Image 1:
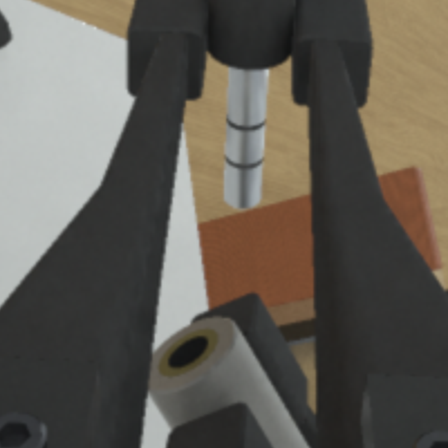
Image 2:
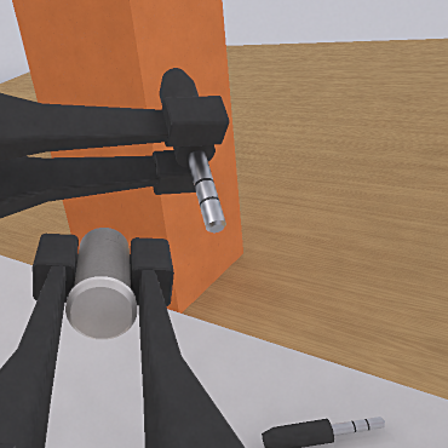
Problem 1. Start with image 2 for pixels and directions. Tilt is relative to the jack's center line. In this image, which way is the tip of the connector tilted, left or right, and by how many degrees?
Right, 3 degrees
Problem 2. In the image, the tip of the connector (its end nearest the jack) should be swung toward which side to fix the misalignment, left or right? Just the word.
left
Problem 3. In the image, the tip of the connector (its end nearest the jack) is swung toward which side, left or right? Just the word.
right
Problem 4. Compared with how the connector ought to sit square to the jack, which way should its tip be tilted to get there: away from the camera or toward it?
Toward it
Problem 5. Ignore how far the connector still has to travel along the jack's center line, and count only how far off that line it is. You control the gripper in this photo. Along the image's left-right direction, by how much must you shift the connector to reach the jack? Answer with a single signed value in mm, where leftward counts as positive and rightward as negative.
+34.9 mm
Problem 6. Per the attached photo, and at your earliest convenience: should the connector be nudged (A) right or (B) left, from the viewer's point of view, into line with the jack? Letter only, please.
B
